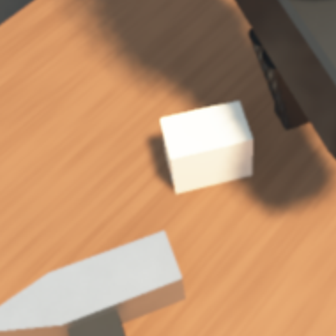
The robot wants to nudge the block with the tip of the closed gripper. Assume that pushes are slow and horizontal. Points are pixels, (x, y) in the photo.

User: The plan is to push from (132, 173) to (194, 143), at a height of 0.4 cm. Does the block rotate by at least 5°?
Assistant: Yes
